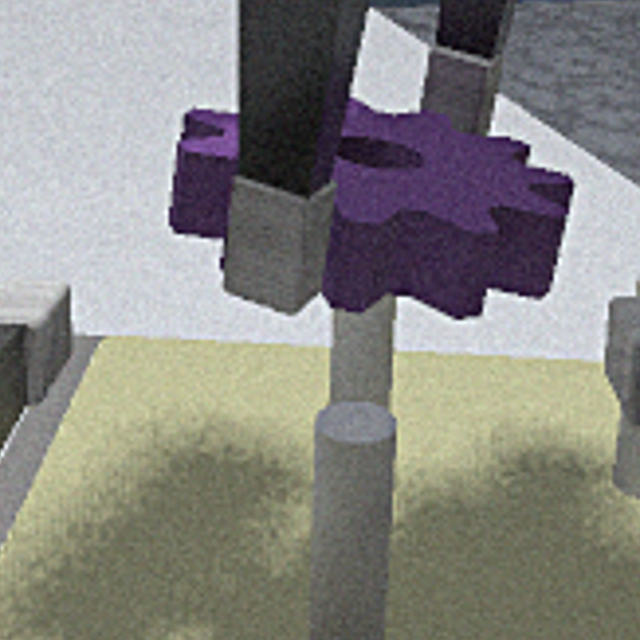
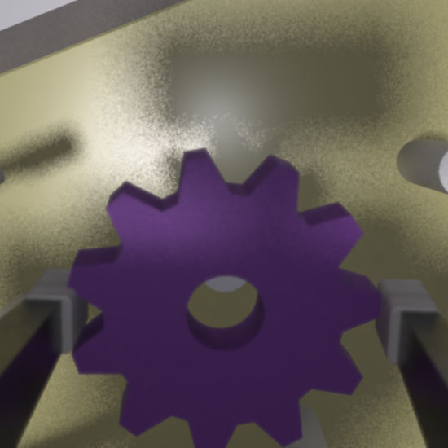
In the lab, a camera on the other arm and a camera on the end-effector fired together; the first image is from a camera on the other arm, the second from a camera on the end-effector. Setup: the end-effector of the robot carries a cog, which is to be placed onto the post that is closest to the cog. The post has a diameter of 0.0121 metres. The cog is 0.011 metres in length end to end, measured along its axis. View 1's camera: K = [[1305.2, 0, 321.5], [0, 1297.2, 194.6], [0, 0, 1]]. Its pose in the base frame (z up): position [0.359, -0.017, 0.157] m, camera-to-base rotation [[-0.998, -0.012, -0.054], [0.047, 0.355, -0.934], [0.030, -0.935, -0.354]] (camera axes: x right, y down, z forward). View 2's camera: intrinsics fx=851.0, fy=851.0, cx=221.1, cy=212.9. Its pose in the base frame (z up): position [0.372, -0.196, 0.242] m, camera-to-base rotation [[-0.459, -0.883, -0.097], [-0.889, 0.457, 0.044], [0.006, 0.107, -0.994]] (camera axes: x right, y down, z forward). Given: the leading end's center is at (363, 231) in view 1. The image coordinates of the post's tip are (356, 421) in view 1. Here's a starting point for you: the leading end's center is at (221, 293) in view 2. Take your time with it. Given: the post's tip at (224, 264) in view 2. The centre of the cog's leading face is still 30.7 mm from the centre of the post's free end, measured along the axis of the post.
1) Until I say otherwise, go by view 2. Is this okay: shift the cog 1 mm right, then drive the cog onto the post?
Not yet. Tilt the cog's tail end 3° left and 6° up in the image, pivoting on its leading end. Then make that move, and slide it straight on.
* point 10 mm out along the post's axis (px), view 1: (359, 361)
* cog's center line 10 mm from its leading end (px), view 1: (375, 163)
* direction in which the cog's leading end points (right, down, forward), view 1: [-0.15, 0.93, 0.34]
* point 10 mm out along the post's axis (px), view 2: (225, 272)
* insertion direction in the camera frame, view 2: [-0.01, -0.11, 0.99]
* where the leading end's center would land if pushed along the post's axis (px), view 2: (220, 265)
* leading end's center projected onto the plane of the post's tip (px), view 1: (354, 425)
